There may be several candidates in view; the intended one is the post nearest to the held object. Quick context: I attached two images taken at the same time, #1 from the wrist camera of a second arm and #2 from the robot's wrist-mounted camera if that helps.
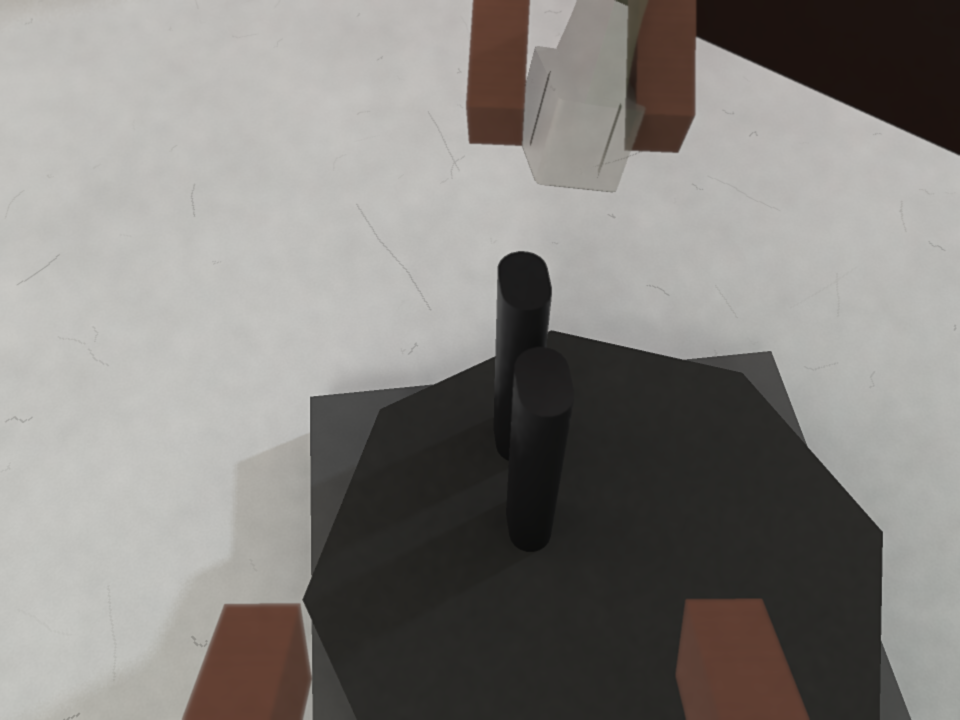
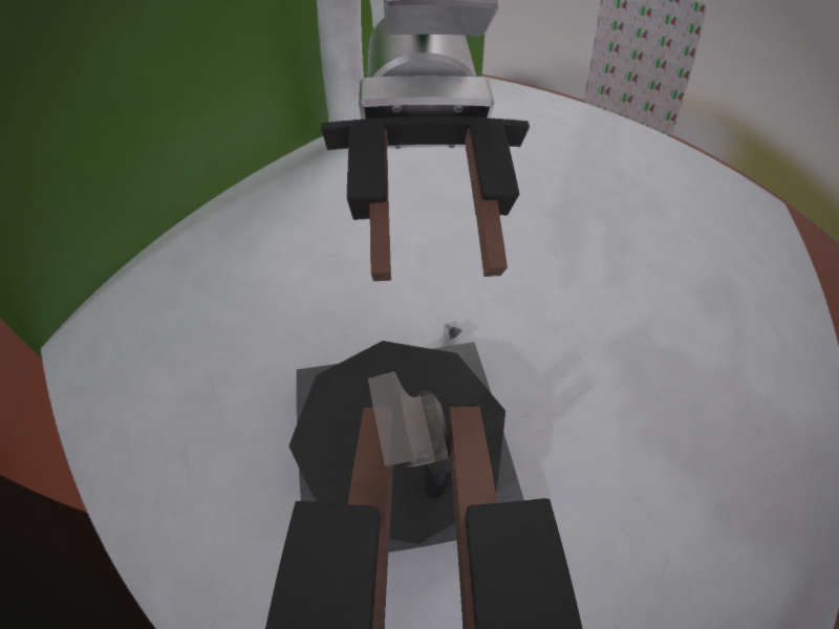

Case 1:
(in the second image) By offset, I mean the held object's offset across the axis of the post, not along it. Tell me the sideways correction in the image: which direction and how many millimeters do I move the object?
Right, 5.3 mm
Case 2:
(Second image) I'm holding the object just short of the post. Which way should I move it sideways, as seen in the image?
Right.
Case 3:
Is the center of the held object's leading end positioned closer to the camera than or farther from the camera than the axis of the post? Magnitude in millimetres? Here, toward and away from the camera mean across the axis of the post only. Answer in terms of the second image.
0.9 mm closer
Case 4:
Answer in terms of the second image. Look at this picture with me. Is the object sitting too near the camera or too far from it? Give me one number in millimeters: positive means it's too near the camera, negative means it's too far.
+0.9 mm
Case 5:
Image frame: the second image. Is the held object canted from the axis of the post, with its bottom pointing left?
no
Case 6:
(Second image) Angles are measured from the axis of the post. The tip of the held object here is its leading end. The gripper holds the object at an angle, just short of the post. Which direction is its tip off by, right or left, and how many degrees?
Right, 9 degrees
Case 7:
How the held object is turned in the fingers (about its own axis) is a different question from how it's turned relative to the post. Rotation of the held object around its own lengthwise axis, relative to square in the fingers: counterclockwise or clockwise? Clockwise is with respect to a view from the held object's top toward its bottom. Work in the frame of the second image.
counterclockwise
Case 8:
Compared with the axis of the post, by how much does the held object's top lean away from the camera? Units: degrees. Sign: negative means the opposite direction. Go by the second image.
-15
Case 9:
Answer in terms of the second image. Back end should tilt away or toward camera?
away
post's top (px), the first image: (524,279)
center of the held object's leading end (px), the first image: (563,158)
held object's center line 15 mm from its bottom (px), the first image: (589,75)
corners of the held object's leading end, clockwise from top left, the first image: (513,126), (589,135), (617,193), (535,185)
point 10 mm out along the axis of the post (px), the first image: (526,245)
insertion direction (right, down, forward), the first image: [-0.01, 0.57, 0.82]
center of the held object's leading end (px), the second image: (426,434)
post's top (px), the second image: (438,457)
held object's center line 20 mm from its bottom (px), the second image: (413,428)
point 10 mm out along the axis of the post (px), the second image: (439,451)
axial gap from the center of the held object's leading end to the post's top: 31.7 mm
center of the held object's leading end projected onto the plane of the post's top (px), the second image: (425,458)
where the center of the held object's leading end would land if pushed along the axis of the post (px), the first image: (551,279)
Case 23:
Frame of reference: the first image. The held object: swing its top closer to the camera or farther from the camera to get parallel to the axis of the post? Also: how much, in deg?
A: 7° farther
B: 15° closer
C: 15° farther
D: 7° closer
B
